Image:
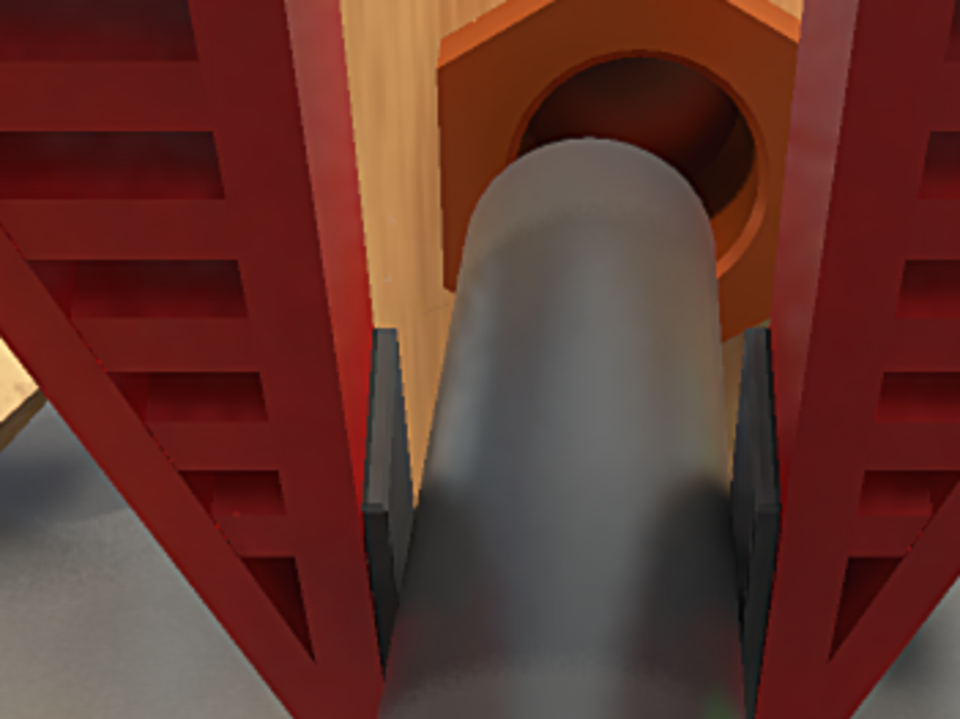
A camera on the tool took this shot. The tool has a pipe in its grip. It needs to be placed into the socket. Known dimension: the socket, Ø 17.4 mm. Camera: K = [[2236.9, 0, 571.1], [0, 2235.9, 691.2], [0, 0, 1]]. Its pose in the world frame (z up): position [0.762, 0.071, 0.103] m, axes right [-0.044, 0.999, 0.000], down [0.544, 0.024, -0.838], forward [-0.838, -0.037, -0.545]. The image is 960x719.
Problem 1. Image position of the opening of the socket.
[637, 181]
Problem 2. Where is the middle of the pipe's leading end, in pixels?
[589, 260]
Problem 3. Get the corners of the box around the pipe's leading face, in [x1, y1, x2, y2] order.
[465, 139, 715, 374]
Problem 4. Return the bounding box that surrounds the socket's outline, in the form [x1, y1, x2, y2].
[515, 61, 759, 295]
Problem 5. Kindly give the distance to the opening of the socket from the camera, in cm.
16.2 cm
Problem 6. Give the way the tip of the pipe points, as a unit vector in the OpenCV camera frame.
[0.03, -0.54, 0.84]
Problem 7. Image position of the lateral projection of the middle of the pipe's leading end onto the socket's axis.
[641, 240]
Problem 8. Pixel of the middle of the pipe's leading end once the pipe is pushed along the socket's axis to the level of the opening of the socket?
[588, 200]
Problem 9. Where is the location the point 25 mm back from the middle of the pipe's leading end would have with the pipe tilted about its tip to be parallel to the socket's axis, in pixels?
[592, 427]
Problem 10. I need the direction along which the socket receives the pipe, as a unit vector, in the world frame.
[-1.00, -0.04, 0.00]
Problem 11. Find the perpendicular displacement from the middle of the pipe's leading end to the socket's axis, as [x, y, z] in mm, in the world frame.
[-0.2, 3.4, 1.4]
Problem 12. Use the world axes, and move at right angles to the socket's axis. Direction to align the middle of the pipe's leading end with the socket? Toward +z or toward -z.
+z
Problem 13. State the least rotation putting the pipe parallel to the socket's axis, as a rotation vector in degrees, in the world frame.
[0, 0, 2]
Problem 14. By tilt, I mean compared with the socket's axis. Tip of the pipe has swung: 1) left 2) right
2
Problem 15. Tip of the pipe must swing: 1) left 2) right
1
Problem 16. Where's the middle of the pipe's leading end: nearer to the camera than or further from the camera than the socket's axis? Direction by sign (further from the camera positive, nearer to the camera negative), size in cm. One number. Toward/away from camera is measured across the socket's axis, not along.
0.1
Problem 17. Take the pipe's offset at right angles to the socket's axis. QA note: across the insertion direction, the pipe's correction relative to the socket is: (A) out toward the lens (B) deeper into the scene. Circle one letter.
A
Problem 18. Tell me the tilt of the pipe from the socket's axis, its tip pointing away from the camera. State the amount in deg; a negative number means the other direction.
0
